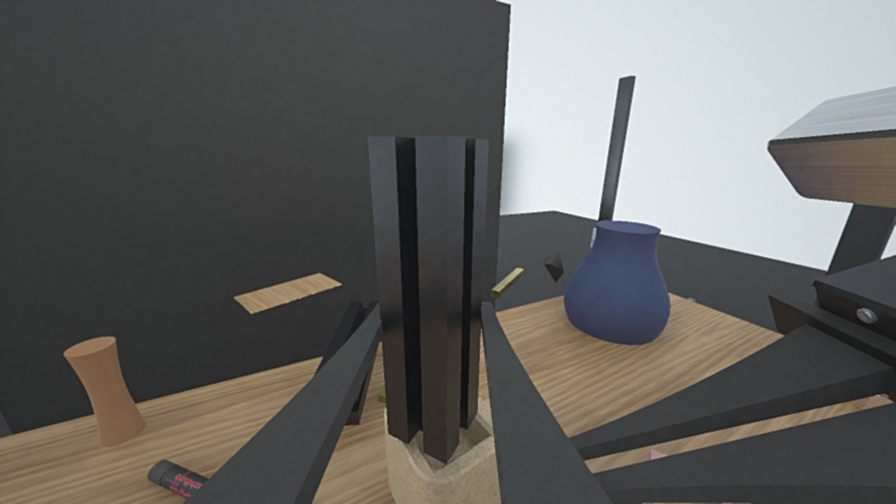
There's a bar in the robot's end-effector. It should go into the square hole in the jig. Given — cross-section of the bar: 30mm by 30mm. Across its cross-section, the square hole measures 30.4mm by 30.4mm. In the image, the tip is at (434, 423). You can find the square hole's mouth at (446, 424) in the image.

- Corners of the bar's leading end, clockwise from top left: (425, 391), (477, 413), (446, 464), (387, 434)
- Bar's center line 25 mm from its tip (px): (434, 378)
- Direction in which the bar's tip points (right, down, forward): [-0.01, 0.95, 0.30]
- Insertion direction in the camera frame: [-0.01, 0.95, 0.30]
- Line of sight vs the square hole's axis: 44°
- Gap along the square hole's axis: 4.3 mm
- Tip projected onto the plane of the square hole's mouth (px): (434, 430)
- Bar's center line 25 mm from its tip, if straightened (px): (434, 378)
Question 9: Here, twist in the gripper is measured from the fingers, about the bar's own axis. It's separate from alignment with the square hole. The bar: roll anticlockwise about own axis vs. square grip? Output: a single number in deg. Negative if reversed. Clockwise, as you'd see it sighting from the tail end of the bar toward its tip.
-28
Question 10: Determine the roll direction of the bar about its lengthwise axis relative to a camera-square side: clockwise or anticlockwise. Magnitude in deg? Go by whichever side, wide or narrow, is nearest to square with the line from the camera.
33° clockwise
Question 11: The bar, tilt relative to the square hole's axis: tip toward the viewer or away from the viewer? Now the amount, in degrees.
0°
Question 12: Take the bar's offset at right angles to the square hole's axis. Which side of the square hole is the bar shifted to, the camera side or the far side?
The camera side, 3.0 mm.
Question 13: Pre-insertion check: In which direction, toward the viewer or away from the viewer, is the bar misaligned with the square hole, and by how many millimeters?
Toward the viewer, 3.0 mm
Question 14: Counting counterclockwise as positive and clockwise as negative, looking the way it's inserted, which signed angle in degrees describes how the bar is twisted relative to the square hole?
27°
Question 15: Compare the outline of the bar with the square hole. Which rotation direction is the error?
Counterclockwise
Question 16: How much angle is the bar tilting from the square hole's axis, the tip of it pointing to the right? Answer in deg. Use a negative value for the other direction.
0
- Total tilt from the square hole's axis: 0°
